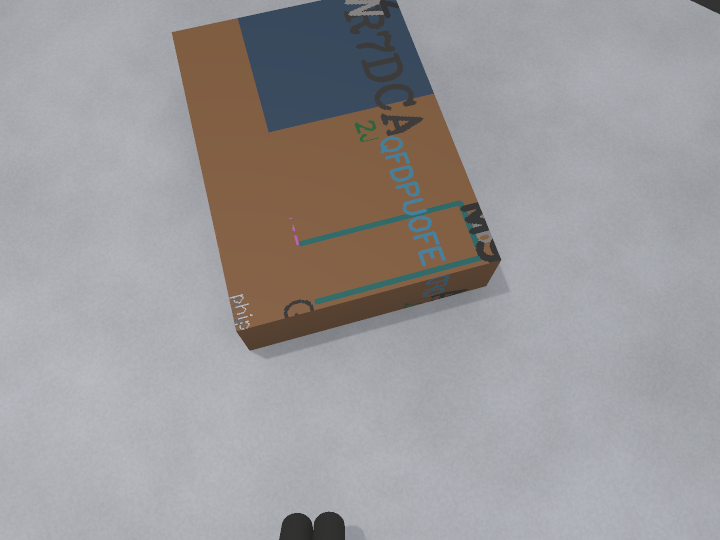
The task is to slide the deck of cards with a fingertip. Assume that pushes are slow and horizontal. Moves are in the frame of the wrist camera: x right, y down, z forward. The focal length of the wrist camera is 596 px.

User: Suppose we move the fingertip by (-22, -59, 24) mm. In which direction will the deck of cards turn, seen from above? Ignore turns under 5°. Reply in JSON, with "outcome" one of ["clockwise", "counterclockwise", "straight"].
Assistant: {"outcome": "clockwise"}
